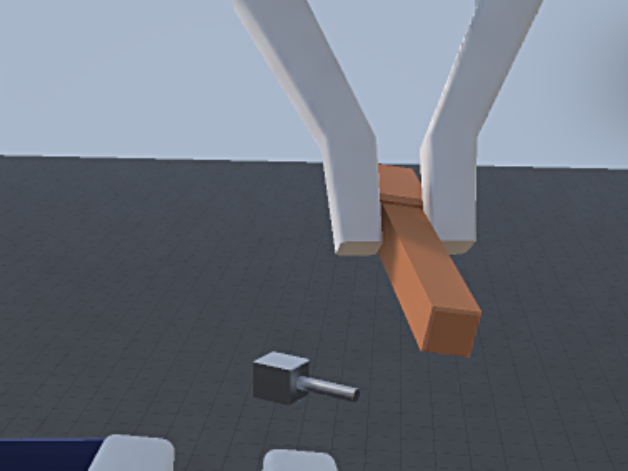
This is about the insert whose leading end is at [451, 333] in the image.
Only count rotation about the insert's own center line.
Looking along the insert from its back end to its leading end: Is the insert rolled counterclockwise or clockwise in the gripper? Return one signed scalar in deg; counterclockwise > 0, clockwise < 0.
8.8
